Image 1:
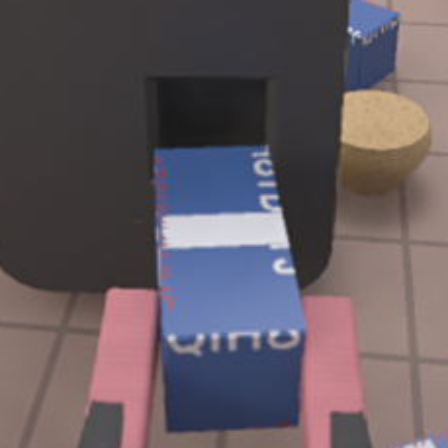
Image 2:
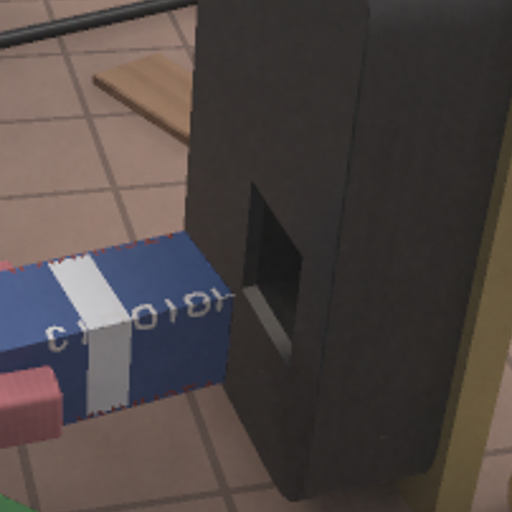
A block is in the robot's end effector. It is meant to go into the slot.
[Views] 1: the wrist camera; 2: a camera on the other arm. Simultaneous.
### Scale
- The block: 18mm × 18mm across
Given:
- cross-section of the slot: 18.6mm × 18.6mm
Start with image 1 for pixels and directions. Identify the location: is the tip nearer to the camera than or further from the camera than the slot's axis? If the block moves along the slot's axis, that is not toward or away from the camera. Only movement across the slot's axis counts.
further

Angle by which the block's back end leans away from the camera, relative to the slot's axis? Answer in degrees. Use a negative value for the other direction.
0

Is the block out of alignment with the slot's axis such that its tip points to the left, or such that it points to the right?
left

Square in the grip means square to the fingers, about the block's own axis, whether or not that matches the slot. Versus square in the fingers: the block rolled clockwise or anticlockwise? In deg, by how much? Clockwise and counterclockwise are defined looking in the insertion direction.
0°

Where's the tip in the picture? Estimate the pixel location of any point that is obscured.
(209, 191)

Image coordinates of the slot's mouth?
(211, 132)

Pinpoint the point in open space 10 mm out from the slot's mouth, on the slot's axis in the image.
(209, 167)

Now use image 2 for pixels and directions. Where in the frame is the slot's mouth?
(270, 273)

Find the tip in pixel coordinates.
(206, 305)

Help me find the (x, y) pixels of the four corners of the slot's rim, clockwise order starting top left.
(254, 195), (297, 259), (286, 353), (246, 286)

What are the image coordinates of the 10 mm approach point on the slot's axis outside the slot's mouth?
(212, 283)

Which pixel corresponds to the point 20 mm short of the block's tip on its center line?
(90, 334)

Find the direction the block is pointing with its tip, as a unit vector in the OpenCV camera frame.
[0.88, -0.21, 0.42]

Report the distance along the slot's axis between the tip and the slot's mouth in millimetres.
10.7 mm

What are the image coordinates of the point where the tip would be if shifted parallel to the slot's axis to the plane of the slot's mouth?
(268, 295)

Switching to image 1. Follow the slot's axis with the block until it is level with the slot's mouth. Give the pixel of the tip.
(212, 153)
